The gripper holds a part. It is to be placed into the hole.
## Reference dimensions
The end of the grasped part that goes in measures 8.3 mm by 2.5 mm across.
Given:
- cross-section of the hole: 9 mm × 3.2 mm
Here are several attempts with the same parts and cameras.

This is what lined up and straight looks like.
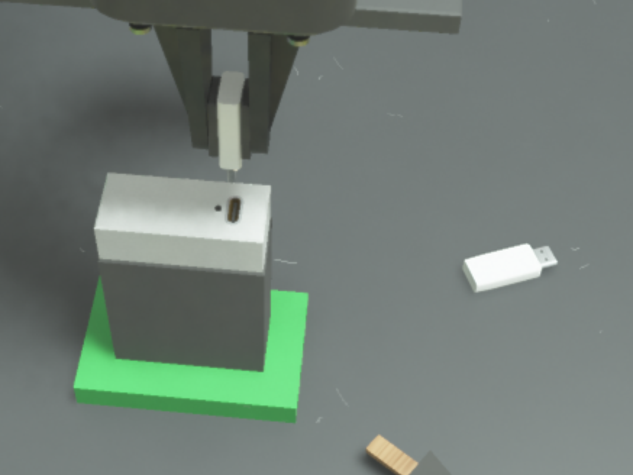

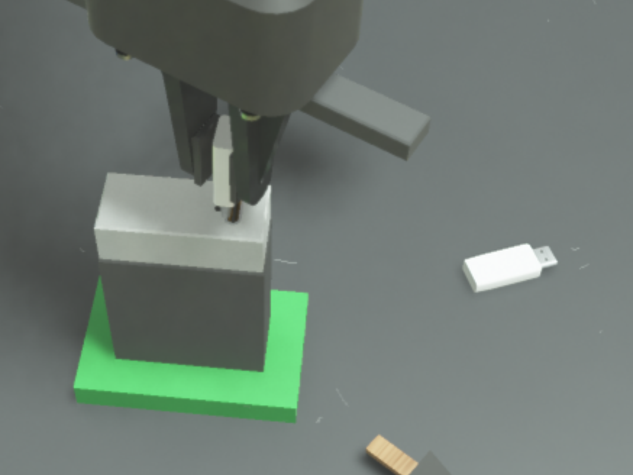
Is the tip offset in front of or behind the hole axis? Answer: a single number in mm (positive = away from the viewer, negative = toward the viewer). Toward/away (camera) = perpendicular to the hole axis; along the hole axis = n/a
0.9
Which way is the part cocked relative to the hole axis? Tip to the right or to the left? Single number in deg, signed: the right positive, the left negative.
-1

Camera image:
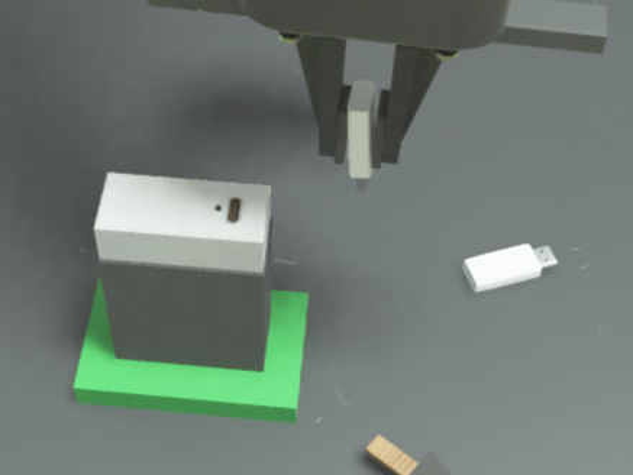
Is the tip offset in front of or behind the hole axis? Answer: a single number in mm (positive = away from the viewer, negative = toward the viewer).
2.4
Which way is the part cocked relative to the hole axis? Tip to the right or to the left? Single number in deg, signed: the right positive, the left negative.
5
